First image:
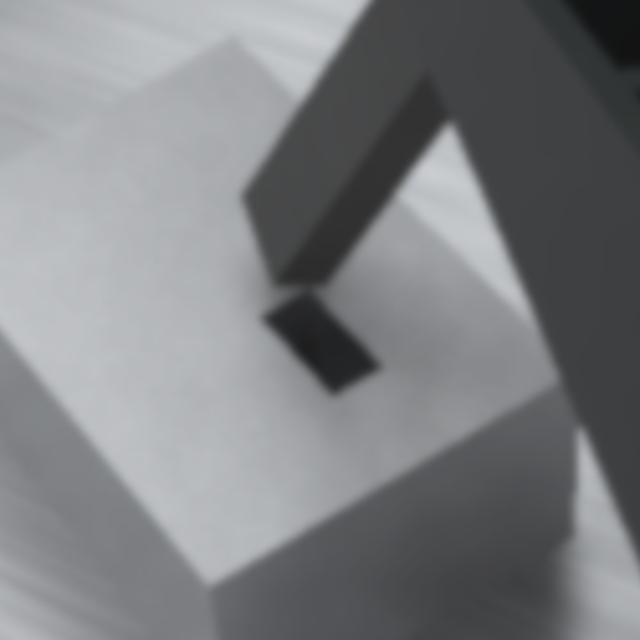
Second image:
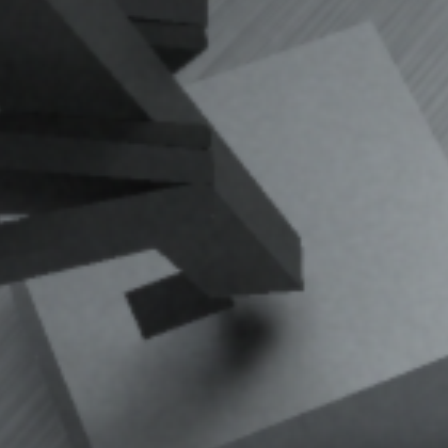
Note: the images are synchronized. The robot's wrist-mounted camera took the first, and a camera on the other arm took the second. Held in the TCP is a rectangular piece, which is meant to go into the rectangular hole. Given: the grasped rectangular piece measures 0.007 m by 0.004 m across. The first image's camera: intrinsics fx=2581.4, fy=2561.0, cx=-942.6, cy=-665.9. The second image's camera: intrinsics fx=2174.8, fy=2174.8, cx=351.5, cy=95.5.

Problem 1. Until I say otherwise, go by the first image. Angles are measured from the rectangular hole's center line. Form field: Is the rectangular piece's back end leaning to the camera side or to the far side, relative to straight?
The back end leans 5° to the camera side.
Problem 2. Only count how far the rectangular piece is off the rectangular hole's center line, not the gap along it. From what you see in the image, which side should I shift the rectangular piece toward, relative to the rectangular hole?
The right
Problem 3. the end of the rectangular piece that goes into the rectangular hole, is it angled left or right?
left
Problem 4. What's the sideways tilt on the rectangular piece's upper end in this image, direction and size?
Right, 19°
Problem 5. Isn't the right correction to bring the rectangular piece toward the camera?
Yes
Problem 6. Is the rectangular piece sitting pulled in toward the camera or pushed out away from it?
Pushed out away from the camera, 6 mm.
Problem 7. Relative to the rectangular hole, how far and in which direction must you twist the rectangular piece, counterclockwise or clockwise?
Twist it 22° counterclockwise.
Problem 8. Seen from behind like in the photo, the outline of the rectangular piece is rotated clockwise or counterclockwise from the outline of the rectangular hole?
clockwise
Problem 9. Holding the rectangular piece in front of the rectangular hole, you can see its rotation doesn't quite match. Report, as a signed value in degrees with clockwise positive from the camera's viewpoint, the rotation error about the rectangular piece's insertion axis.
+22 degrees
